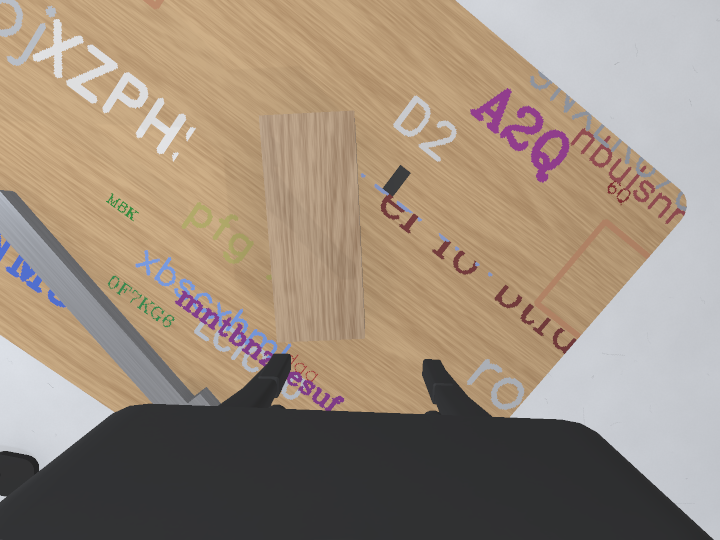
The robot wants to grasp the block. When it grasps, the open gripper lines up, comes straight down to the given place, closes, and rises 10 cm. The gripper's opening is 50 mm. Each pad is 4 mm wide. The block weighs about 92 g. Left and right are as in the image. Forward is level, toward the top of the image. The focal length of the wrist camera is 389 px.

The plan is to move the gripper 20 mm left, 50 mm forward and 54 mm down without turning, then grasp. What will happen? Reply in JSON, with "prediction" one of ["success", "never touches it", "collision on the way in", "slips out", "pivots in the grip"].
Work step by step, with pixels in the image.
Open fingertips: (267, 227) and (367, 231)
Their height above the table: 20 mm
Way in: clear.
The fingers overlap it by 14 mm from their tips.
Width at the pads: 42 mm
Once gripped, the pads press on it about 5° from head-on.
Weight: about 92 g
Center of mass: (318, 230), 2 mm horizontally from the middle of where it's gripped
The pads can hold that.
Answer: {"prediction": "success"}

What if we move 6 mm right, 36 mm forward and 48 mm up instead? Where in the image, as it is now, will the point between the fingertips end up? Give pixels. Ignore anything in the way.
(379, 301)

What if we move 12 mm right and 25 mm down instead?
(385, 344)

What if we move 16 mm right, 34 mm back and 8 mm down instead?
(394, 437)
